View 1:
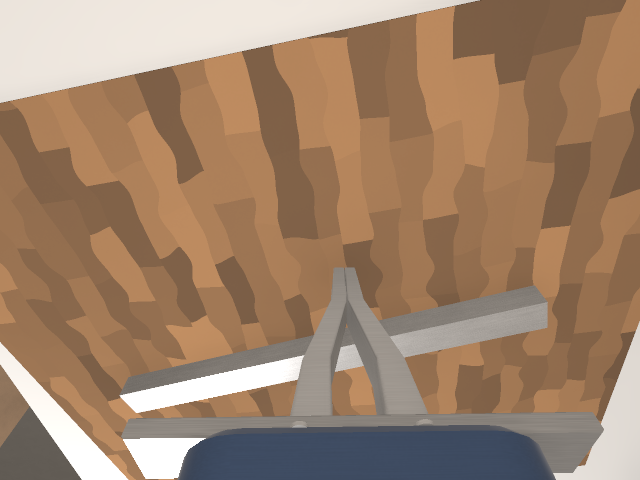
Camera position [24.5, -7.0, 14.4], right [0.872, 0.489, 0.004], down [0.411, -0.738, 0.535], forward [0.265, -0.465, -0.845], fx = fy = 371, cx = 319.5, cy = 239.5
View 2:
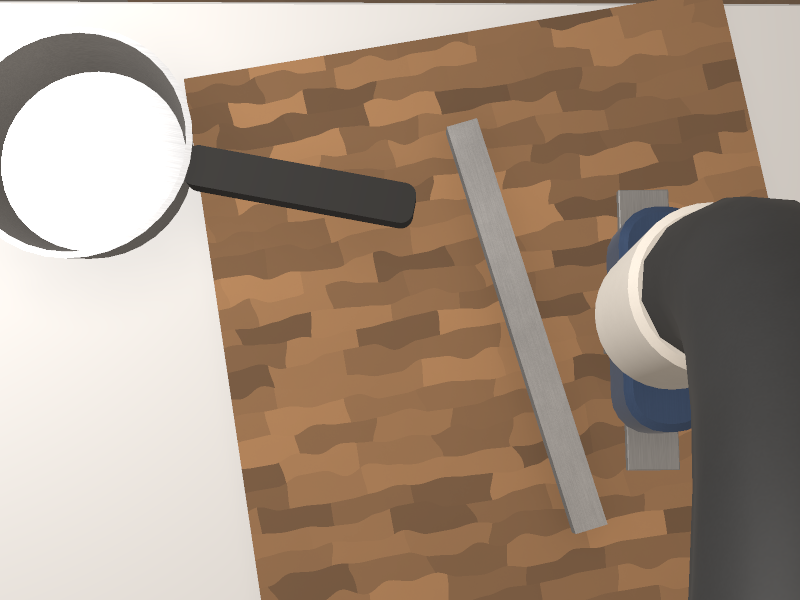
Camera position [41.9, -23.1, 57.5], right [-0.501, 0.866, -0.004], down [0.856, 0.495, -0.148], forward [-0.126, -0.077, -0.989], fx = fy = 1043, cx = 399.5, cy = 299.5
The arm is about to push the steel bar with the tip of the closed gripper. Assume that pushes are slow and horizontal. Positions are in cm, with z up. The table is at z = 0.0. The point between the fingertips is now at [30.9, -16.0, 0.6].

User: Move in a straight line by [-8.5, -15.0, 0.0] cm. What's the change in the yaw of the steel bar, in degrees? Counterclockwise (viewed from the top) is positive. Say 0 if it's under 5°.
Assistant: 0

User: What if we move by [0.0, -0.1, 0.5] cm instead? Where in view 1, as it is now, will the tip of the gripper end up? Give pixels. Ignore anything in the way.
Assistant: [343, 287]

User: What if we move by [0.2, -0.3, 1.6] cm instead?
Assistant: [347, 310]

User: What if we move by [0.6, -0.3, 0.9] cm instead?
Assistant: [353, 301]

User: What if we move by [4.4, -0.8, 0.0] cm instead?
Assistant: [408, 323]

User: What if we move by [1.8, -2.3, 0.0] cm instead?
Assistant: [351, 324]
